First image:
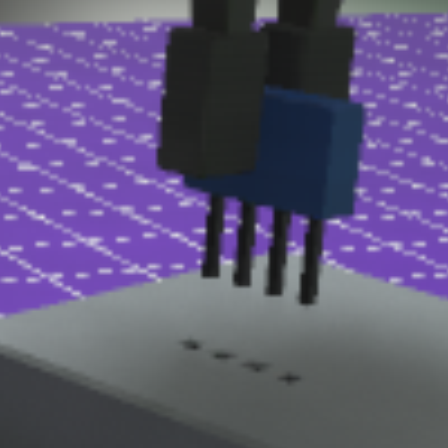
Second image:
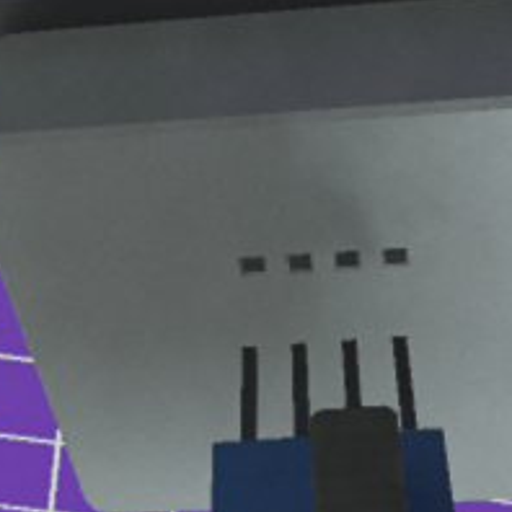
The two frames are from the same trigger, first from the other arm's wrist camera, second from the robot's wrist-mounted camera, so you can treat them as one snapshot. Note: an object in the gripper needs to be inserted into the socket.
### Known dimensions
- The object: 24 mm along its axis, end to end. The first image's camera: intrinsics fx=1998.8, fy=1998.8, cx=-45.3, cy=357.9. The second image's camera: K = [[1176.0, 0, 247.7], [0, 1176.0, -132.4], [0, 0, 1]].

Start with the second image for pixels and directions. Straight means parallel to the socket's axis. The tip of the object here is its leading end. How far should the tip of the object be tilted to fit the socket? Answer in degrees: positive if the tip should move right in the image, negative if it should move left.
+2°

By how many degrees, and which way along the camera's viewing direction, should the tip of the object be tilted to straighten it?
2° away from the camera

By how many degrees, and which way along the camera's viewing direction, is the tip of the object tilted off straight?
2° toward the camera

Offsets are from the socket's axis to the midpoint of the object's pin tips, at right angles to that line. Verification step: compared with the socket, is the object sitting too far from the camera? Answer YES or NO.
YES

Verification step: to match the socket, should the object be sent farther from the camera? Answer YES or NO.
NO
